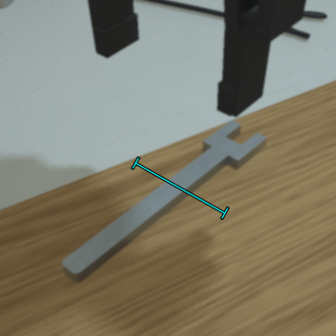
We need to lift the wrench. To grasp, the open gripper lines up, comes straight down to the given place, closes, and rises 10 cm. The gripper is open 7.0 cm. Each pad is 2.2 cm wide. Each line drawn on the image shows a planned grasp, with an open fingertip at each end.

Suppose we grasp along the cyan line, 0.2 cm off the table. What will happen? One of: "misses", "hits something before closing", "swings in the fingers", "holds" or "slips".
holds
